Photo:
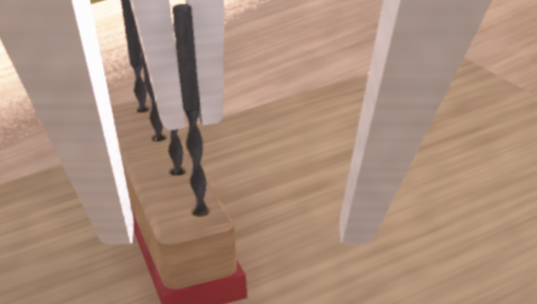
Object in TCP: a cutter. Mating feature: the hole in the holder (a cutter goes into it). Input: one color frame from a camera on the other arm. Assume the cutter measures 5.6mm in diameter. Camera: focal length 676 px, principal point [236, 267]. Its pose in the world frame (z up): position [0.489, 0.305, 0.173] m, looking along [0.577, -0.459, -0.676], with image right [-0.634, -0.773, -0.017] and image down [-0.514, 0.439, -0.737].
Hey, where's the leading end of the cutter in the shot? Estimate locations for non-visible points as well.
[200, 210]
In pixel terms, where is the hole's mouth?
[200, 211]
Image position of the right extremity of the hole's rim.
[209, 210]
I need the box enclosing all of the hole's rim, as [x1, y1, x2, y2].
[192, 206, 209, 215]
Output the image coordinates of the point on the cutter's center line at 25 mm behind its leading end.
[194, 145]
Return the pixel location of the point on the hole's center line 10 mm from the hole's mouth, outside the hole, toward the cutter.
[198, 186]
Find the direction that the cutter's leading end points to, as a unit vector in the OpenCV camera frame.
[0.05, 0.79, 0.62]
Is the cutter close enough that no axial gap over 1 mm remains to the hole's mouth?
Yes
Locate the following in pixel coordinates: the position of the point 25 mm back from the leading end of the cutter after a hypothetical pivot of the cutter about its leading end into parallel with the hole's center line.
[194, 145]
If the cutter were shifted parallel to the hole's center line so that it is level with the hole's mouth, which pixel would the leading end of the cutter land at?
[200, 211]
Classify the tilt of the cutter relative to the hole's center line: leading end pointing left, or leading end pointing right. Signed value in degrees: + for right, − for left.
0
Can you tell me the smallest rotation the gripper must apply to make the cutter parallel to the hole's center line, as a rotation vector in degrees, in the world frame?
[0, 0, 0]
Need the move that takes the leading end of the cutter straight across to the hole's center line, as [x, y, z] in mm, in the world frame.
[-0.1, 0.1, 0.0]
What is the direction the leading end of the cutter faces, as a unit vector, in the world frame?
[-0.08, 0.03, -1.00]
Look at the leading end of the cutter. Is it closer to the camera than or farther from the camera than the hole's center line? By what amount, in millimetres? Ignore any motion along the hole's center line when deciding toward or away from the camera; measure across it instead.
0 mm
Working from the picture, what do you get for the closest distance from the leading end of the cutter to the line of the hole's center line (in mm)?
0
